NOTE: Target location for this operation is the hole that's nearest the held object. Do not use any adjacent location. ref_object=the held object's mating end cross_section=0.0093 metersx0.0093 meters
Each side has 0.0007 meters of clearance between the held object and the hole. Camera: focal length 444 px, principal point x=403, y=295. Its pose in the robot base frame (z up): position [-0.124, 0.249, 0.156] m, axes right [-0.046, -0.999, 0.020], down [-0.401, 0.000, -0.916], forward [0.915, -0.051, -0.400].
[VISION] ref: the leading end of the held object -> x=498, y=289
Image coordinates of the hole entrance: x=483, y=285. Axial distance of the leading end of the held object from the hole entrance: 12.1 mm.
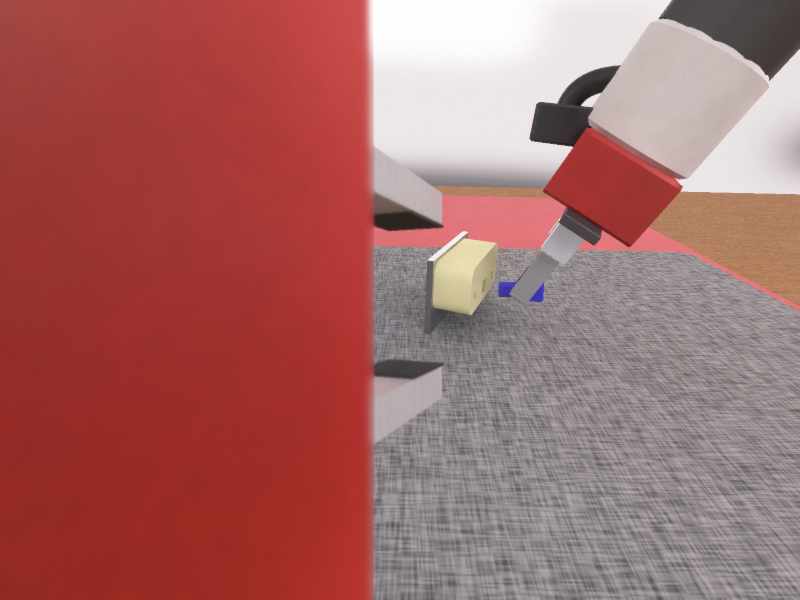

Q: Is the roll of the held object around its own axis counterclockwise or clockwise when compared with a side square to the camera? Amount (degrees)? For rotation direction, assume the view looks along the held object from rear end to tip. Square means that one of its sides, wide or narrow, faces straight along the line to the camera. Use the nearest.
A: Hard to tell from this view: somewhere between 6° counterclockwise and 44° counterclockwise. I'd look again from closer, or from another side.

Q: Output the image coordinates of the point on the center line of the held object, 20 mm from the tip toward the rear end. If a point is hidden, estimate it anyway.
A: x=526, y=289

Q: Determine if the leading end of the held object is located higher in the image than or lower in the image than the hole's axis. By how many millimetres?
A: 0.9 mm lower

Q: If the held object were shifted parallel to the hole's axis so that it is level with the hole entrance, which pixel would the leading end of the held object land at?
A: x=482, y=286

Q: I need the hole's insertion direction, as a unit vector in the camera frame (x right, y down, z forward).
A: [-0.91, -0.18, 0.36]

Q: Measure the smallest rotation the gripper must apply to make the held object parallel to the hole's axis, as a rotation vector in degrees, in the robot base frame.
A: [5, -3, -9]

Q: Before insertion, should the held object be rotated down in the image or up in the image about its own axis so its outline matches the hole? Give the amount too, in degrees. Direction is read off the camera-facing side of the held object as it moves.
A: Hard to tell from this view: probably between 6° up and 32° down. A closer look or another angle would help.

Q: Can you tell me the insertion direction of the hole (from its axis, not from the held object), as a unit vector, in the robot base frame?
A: [0.45, 0.89, 0.00]

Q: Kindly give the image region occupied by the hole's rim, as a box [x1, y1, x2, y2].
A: [481, 276, 486, 294]

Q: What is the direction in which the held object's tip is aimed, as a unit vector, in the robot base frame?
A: [0.31, 0.95, -0.10]

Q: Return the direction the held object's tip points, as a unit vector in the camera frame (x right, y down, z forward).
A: [-0.96, -0.03, 0.27]

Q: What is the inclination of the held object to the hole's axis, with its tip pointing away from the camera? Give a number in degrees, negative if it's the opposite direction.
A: -6

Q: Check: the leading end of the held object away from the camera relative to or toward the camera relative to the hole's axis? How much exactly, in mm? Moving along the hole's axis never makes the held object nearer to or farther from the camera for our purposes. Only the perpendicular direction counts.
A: Can't tell exactly from this view: probably between 8.0 mm toward and 8.0 mm away. I'd look again from closer, or from another side.

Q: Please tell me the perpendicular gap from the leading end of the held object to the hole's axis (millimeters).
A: 3.2
